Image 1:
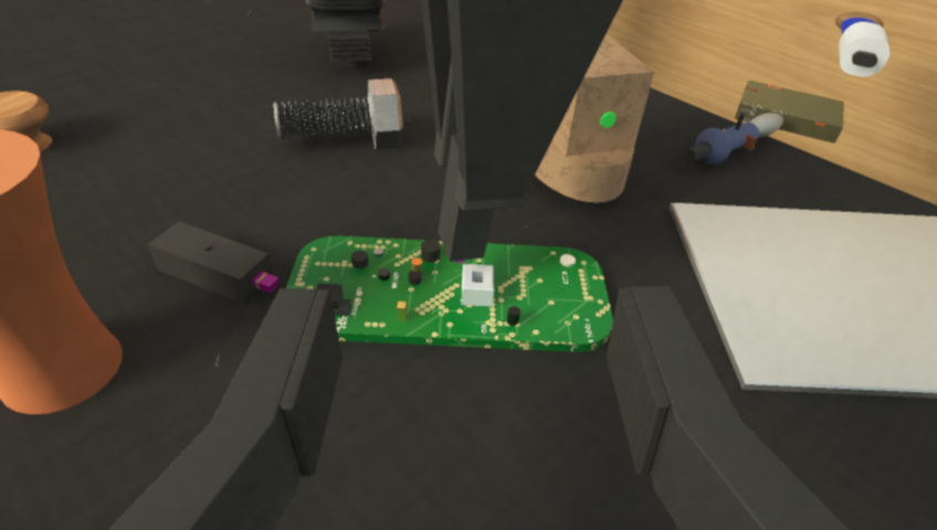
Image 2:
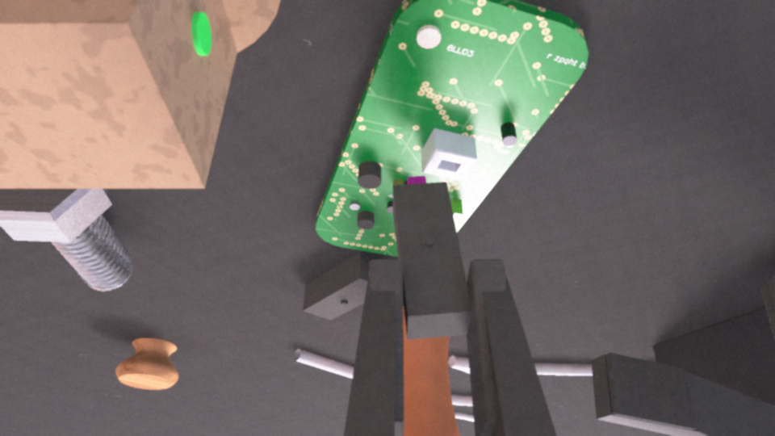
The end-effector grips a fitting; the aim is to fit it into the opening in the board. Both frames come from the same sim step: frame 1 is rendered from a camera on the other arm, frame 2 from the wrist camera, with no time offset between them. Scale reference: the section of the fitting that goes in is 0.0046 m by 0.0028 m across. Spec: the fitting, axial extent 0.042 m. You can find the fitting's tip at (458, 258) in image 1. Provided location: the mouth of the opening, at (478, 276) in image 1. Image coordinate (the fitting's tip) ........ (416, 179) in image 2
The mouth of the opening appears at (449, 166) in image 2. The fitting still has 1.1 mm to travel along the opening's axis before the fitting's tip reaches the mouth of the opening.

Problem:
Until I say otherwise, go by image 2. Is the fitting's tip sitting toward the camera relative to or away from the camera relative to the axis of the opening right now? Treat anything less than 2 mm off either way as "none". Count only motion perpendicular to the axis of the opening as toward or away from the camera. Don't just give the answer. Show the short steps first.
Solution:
Image 2: tip at (416, 179), opening at (449, 166)
Image 1: tip at (458, 258), opening at (478, 276)
Let g be the gap along the axis, d the offset away from image 2's camera, and s the offset to the right in image 2
s ≈ -8.5 mm
In image 2 it looks 2.7 mm out along the axis: 0.78 g + 0.63 d + 0.02 s = 2.7
In image 1 it looks -6.8 mm across the axis (right is positive): -0.9 d + 0.44 s = -6.8
Solving: g = 0.9 mm, d = 3.4 mm
=> away

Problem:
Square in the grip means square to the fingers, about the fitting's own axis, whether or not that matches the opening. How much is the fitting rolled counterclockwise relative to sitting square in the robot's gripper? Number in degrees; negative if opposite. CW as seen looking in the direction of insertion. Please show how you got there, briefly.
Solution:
Across its tip, its midline runs from (408, 179) to (424, 178)
Square in the fingers, that would run from (408, 179) to (424, 178)
So it's rolled about 0°
=> 0

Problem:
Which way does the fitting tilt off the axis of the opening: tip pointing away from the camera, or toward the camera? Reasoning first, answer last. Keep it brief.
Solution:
If it were straight, the fitting would be seen about 52° from end-on
It's seen about 49° from end-on
Its back end leans 52 - 49 = 3° toward the camera, so its tip points away from the camera
=> away

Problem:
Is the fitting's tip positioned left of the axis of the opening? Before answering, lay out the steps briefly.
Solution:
Tip at (416, 179), opening at (449, 166)
Gap along the axis ≈ 1.1 mm
Pushed straight in, it lands at (416, 176)
Its miss has a component of 33.4 px left
Scale that way ≈ 3.91 px/mm
Offset = 33.4 / 3.91 = 8.5 mm
=> yes

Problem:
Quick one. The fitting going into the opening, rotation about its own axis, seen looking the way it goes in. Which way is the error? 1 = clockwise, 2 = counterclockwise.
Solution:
2
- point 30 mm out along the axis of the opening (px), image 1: (485, 195)
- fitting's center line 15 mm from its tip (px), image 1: (464, 223)
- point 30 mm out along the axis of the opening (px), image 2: (456, 270)
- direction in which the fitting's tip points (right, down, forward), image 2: [-0.08, -0.79, 0.61]
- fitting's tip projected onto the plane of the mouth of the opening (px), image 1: (458, 261)
